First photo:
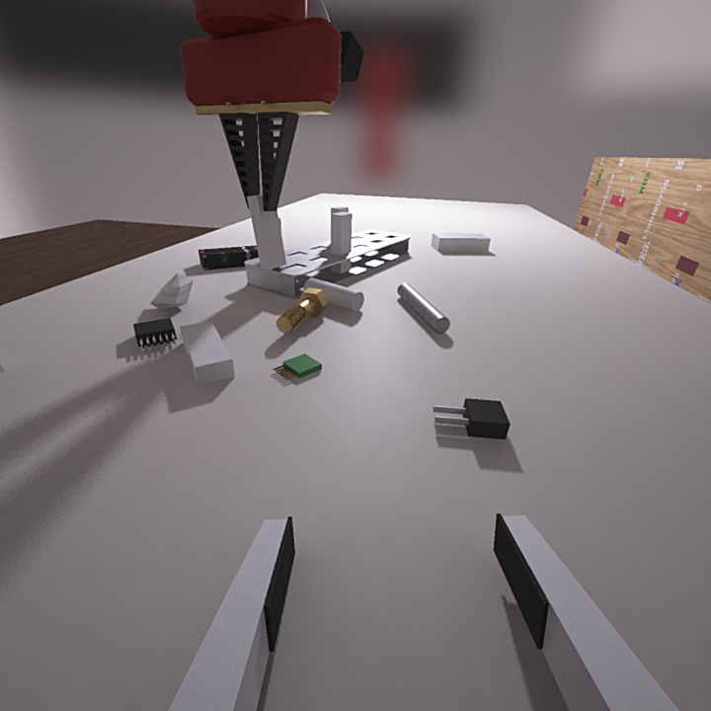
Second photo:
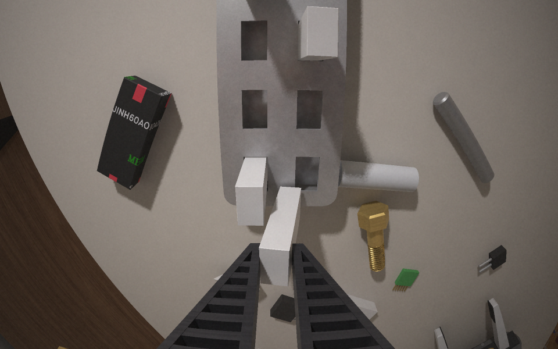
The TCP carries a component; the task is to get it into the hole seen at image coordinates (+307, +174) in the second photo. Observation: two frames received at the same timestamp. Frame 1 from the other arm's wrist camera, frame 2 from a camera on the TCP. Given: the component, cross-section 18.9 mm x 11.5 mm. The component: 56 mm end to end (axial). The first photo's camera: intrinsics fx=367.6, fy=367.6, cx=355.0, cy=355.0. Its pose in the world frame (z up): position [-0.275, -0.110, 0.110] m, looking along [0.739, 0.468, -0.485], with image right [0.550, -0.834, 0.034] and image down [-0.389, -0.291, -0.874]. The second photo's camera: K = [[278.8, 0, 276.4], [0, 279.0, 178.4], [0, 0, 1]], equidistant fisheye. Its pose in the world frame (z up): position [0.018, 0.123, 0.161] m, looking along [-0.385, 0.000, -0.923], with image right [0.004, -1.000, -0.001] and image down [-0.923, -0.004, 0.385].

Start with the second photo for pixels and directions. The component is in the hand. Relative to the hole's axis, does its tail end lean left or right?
Left
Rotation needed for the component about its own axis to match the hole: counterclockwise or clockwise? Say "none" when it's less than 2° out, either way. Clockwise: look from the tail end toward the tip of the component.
none
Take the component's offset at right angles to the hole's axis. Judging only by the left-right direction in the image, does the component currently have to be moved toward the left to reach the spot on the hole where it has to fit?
No
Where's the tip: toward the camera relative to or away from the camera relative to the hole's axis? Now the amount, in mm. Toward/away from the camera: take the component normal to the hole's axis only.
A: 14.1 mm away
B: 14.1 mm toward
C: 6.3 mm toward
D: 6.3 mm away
A
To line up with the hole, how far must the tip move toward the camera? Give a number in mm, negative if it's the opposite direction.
14.1
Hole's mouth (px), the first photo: (294, 266)
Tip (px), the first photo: (274, 266)
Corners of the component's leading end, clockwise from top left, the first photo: (261, 269), (277, 264), (286, 264), (270, 269)
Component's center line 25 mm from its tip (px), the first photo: (268, 236)
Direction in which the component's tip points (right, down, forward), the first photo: [0.10, 0.91, 0.41]
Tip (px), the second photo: (290, 202)
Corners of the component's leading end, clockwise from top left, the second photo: (280, 186), (301, 187), (299, 217), (280, 216)
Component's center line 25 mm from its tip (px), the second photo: (284, 226)
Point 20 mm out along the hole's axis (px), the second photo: (311, 190)
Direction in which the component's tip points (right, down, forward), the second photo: [0.15, -0.38, 0.91]
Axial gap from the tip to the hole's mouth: 2.0 mm
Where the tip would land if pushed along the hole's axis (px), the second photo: (290, 200)
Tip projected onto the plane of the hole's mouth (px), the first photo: (274, 269)
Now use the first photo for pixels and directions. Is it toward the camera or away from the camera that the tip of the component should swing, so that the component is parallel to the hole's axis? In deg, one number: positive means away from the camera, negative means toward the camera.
6
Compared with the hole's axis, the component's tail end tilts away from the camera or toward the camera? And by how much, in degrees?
Away, 6°
